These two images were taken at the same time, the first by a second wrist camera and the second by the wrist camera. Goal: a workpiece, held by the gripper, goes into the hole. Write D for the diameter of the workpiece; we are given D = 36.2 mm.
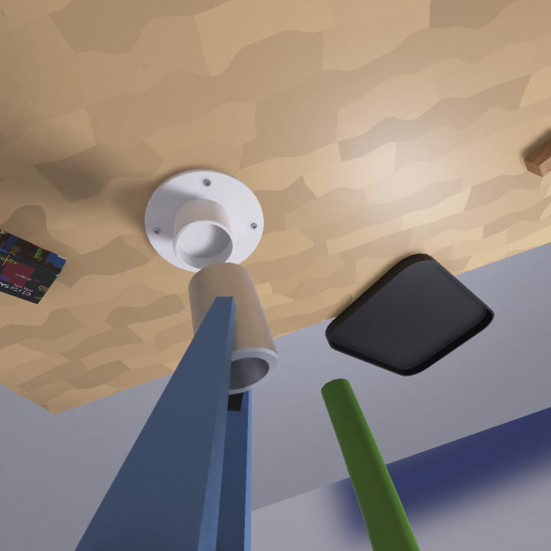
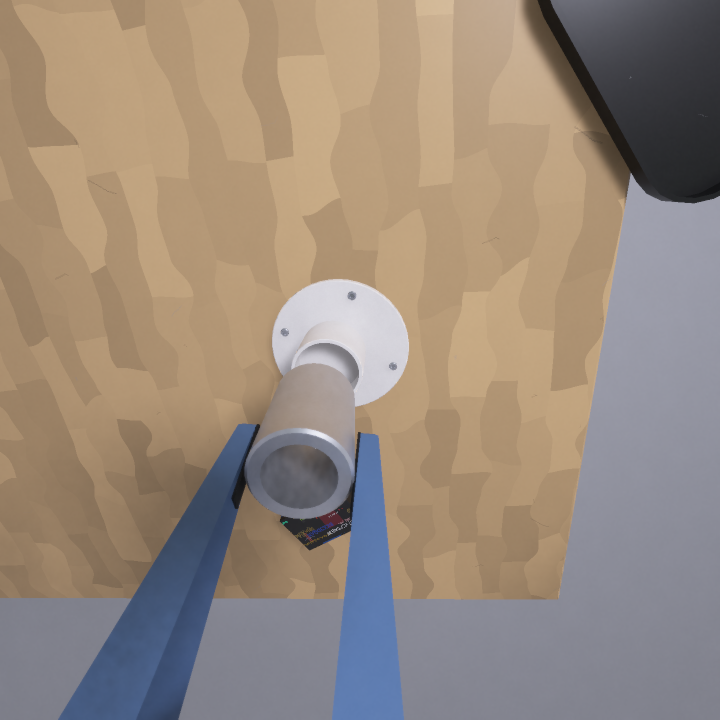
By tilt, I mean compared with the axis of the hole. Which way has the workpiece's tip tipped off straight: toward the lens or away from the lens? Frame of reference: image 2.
Away from the lens, by 4°.
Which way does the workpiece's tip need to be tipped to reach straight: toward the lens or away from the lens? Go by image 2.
Toward the lens, by 4°.
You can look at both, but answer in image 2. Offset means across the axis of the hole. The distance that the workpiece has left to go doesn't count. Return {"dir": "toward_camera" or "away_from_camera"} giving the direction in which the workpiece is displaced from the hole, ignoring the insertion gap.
{"dir": "toward_camera"}
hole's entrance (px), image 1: (205, 247)
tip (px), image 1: (221, 286)
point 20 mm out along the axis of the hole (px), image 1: (206, 265)
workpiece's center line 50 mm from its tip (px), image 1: (238, 363)
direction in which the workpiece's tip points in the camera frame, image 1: [-0.28, -0.67, 0.69]
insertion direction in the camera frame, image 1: [-0.22, -0.63, 0.75]
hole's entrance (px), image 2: (326, 372)
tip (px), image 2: (315, 399)
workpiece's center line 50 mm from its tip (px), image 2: (301, 467)
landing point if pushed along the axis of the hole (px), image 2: (328, 361)
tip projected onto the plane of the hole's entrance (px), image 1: (215, 246)
